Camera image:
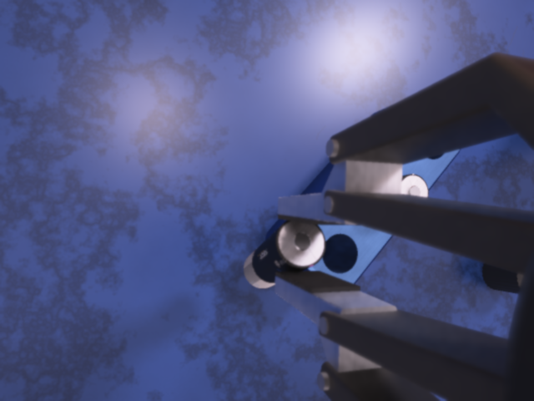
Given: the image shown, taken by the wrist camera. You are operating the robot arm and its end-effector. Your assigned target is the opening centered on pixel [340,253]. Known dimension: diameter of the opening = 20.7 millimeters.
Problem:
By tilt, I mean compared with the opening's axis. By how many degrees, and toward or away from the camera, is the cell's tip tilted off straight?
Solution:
7 degrees, away from the camera.
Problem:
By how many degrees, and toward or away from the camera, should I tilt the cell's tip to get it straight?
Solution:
7 degrees, toward the camera.
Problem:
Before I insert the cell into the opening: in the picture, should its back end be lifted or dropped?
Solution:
Dropped
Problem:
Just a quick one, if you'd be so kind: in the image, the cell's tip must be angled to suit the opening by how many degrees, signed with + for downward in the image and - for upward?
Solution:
-13°
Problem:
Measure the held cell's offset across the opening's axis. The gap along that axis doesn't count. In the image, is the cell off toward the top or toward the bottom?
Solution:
Bottom
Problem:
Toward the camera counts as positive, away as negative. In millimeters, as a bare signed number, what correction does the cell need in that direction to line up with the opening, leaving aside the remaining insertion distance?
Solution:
-41.0
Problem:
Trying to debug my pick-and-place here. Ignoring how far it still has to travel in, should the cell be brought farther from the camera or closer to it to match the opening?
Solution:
Farther
